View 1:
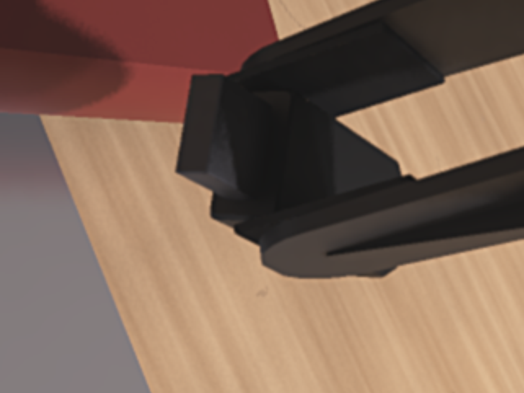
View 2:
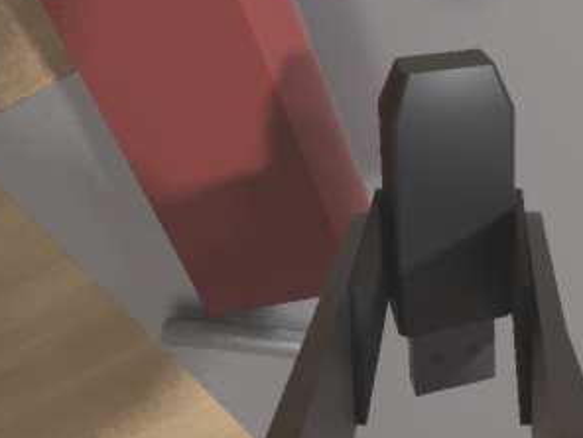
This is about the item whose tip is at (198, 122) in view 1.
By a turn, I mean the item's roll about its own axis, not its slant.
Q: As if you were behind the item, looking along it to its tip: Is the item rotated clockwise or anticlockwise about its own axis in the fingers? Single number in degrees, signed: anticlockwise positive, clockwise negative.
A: 17
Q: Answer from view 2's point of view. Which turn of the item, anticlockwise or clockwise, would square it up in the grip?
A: Clockwise
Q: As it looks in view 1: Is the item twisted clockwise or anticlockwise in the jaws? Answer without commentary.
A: Clockwise
